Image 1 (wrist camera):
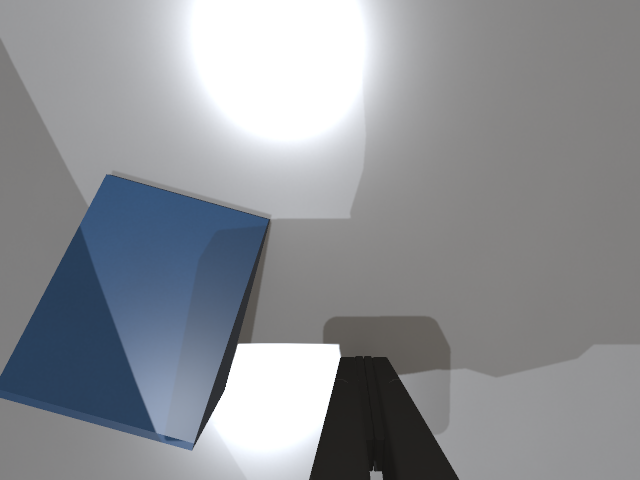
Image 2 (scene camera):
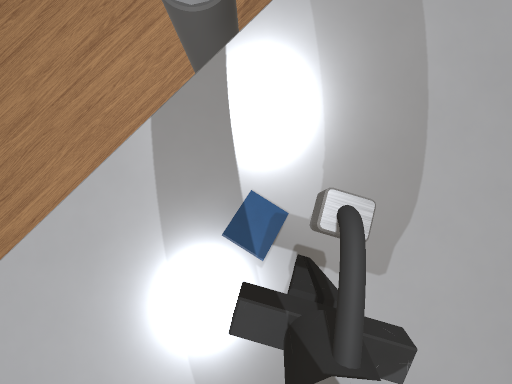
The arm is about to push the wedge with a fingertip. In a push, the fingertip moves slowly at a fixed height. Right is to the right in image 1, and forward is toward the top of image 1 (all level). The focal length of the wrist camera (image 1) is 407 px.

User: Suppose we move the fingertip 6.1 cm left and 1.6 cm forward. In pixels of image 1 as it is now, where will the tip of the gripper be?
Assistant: [161, 316]

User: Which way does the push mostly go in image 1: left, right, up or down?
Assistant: left

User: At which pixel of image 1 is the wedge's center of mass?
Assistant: [148, 319]

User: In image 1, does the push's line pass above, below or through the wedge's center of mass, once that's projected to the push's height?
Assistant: Through it

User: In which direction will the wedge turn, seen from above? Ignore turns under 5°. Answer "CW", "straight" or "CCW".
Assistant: straight

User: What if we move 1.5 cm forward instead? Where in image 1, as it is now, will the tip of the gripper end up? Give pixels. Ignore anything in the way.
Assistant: [363, 320]
